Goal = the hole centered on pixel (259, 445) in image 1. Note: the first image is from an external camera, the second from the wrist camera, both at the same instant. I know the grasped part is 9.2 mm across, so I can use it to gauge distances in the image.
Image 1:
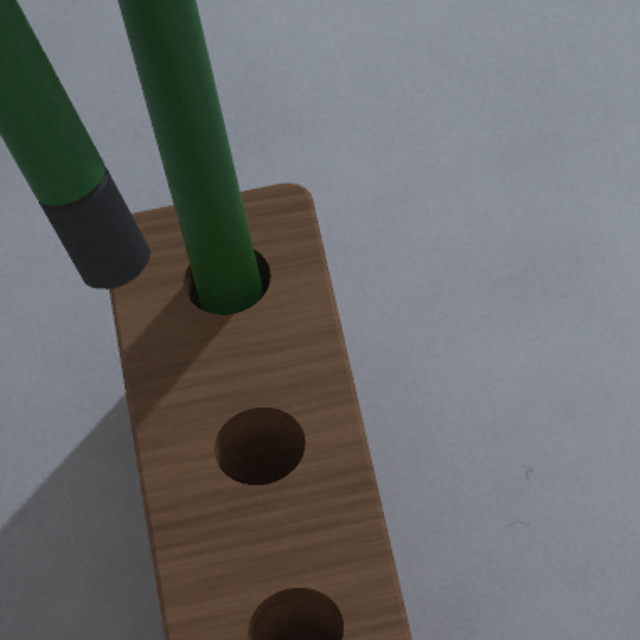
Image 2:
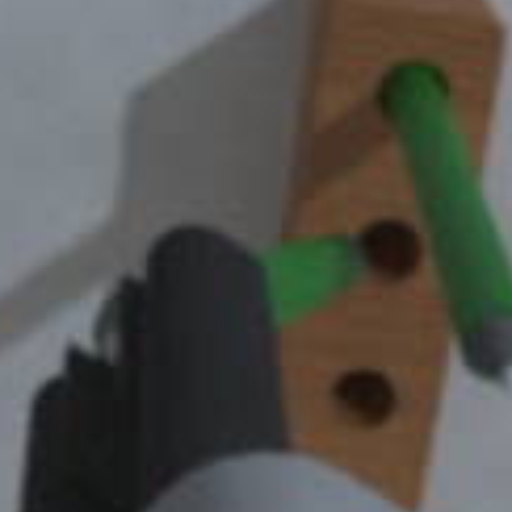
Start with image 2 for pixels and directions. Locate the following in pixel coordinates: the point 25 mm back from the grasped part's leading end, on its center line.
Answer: (317, 268)

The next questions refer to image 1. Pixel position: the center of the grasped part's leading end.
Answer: (119, 269)

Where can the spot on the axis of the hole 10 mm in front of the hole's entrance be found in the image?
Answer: (249, 406)

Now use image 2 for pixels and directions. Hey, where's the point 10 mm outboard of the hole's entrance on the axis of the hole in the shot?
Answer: (392, 271)

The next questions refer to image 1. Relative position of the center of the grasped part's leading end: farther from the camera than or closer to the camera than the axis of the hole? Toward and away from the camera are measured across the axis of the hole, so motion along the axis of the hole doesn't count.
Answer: farther

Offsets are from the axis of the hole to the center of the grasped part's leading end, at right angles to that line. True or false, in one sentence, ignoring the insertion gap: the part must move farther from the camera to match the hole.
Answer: False, it must not move farther from the camera.

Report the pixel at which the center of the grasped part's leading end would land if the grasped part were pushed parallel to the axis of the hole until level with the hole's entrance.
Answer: (164, 411)

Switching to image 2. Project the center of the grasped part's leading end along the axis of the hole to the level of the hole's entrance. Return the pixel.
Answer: (328, 196)

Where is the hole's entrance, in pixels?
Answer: (388, 251)

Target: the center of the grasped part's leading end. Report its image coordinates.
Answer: (336, 261)

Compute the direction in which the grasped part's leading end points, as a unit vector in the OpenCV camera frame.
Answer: [0.21, -0.03, 0.98]

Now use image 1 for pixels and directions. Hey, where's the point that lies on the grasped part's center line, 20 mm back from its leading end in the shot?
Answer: (52, 147)

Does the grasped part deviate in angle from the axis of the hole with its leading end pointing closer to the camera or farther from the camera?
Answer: closer

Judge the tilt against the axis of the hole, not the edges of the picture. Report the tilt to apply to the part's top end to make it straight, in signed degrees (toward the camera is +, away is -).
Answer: +17°

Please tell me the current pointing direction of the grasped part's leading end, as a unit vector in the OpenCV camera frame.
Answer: [0.27, 0.68, 0.68]

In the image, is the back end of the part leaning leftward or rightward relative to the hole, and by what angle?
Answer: Leftward, 10°

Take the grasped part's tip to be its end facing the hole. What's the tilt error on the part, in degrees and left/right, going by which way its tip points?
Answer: 10° right

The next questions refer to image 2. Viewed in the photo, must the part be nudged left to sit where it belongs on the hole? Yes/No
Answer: No

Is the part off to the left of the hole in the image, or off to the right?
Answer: It's off to the left.

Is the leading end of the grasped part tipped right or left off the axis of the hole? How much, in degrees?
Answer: 6 degrees right

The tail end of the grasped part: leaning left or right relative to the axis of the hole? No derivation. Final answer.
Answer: left
